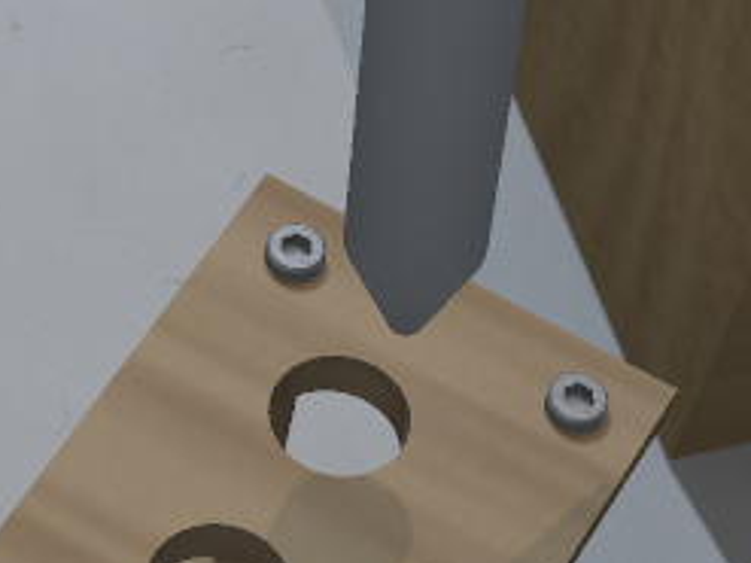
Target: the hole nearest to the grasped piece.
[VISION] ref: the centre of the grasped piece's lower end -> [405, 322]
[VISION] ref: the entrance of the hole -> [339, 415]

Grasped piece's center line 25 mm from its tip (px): [438, 55]
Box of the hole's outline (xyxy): [268, 355, 410, 476]
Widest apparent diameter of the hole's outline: 144 px
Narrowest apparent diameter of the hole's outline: 119 px
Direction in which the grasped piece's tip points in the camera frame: [0.03, 0.54, 0.84]
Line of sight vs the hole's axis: 34°
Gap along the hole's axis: 14 mm
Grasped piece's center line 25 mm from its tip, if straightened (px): [471, 81]

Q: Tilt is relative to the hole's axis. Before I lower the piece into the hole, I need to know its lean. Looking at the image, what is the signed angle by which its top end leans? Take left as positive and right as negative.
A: 5°

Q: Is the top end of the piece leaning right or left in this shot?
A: Left.

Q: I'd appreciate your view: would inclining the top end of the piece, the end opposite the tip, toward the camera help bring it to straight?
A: Yes

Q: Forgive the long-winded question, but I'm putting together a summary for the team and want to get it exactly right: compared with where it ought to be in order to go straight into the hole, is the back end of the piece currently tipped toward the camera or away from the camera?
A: Away

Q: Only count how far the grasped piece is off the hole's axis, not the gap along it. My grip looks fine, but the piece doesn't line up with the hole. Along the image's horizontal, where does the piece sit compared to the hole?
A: To the right of it.

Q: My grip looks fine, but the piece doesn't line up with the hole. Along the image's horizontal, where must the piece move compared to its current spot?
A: To the left of it.

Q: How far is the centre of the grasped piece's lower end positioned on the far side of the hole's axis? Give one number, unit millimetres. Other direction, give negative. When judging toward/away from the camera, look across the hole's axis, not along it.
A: -1
